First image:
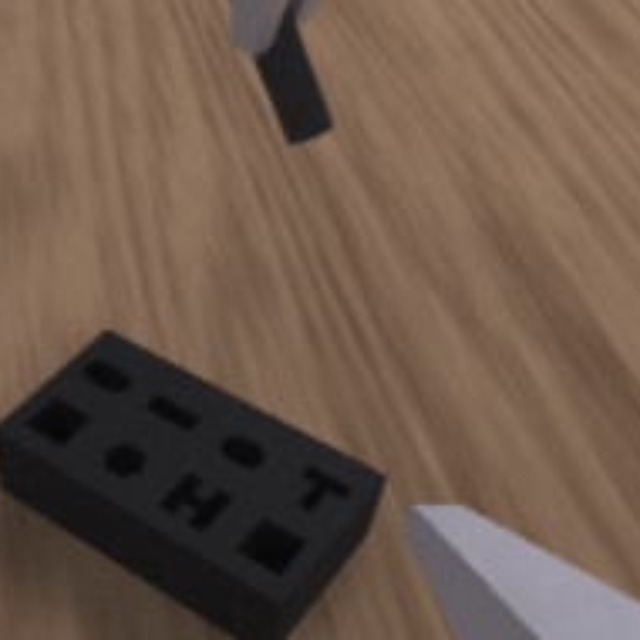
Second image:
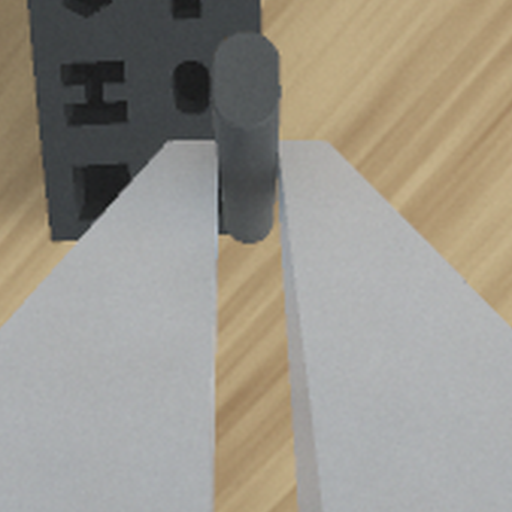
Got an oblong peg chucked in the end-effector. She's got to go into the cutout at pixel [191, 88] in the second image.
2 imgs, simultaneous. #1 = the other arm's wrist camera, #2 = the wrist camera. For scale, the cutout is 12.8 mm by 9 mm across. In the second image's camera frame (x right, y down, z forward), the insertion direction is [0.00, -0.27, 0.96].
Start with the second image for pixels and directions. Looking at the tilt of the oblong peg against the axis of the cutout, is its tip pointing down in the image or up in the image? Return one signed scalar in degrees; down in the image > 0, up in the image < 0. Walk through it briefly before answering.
Tip at (248, 207)
30 mm back along its center line: (247, 139)
If it were straight, that would be at (253, 286)
The difference has a component of 133.3 px up in the image
At about 7.79 px/mm, that's 133.3 / 7.79 = 17.1 mm
Its tail end leans asin(17.1 / 30) = 35° that way, so its tip points down in the image
=> 35
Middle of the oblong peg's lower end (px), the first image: (310, 135)
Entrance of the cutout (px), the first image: (242, 451)
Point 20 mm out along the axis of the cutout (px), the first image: (250, 401)
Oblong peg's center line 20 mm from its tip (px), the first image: (275, 43)
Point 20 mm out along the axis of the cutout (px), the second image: (188, 108)
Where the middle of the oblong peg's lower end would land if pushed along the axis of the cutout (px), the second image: (241, 80)
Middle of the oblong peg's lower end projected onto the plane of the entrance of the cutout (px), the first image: (261, 424)
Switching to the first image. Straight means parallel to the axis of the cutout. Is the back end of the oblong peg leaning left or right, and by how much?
Left, 31°
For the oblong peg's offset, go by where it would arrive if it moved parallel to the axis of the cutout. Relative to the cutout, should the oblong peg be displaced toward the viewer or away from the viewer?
Toward the viewer
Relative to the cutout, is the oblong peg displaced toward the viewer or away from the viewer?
Away from the viewer
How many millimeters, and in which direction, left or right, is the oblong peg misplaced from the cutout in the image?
4.1 mm, right
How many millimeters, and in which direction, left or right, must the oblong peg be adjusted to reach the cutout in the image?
4.1 mm, left
